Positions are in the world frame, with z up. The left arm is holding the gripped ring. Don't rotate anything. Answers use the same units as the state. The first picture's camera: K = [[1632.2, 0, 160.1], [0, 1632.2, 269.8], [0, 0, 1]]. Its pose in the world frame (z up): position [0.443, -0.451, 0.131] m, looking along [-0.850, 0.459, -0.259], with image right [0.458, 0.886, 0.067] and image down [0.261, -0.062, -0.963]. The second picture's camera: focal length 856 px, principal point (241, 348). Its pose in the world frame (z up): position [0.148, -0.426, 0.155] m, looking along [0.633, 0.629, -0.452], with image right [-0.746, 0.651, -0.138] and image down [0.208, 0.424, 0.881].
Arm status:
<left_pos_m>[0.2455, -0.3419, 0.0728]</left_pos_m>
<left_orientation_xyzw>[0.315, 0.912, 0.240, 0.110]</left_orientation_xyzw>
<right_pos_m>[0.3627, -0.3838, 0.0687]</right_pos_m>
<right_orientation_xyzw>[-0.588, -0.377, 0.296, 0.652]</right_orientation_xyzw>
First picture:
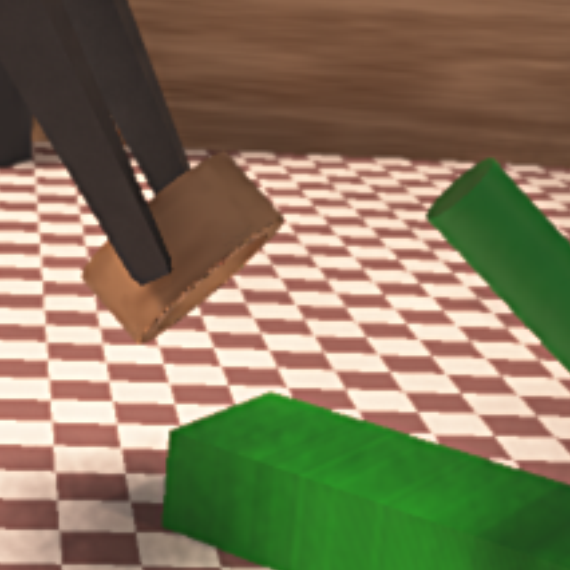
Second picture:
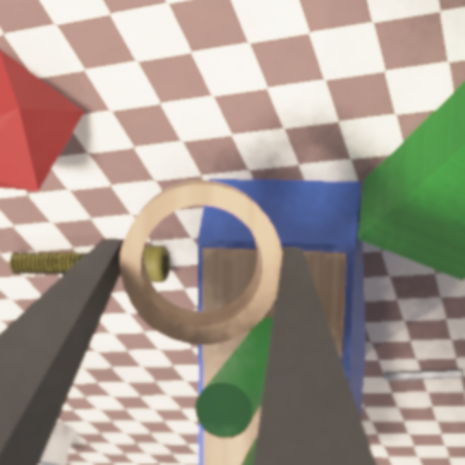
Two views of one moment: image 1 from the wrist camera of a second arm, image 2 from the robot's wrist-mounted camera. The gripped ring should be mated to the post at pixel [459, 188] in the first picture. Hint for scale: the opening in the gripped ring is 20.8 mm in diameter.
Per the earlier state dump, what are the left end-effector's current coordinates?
[0.2455, -0.3419, 0.0728]
